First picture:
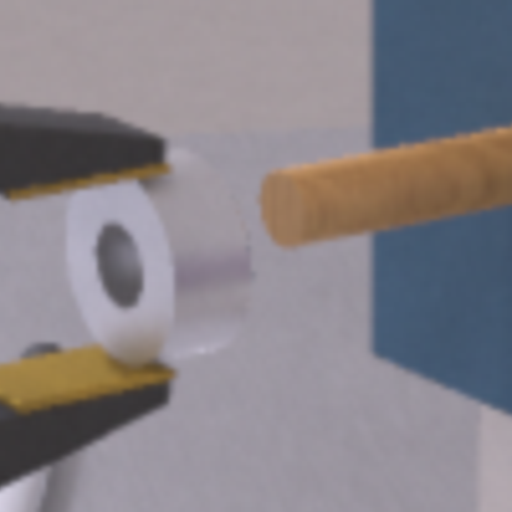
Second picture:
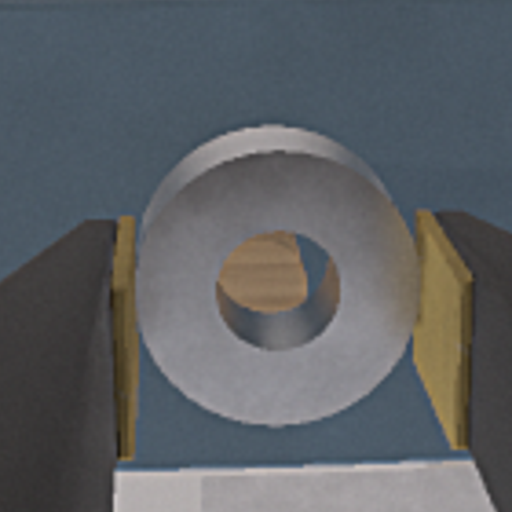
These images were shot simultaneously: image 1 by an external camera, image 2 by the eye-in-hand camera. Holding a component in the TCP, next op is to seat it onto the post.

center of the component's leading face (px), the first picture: (197, 250)
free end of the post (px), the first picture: (282, 209)
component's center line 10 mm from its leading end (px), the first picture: (129, 263)
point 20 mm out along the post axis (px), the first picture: (152, 234)
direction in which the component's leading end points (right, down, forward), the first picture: [0.76, -0.19, 0.62]
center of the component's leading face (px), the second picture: (270, 256)
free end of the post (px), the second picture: (259, 287)
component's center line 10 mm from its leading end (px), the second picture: (277, 286)
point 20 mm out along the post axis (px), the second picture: (270, 346)
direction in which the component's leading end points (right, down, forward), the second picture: [-0.06, -0.22, 0.97]
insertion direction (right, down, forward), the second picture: [-0.06, -0.22, 0.97]
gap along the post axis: 19 mm
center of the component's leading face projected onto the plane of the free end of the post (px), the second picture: (260, 209)
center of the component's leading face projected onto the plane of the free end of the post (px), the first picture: (319, 226)
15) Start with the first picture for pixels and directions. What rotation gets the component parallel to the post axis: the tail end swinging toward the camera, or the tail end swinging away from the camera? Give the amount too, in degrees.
0°
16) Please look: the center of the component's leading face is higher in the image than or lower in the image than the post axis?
lower
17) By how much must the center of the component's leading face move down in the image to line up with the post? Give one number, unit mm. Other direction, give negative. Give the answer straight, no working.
-3
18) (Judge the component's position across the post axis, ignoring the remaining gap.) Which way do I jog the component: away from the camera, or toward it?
away
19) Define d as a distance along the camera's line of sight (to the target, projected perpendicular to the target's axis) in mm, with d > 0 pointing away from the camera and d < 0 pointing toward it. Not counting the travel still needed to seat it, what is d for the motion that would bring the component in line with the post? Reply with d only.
8
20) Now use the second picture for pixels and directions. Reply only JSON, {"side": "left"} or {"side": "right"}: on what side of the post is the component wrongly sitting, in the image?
{"side": "right"}
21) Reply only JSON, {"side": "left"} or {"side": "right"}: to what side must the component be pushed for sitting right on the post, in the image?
{"side": "left"}
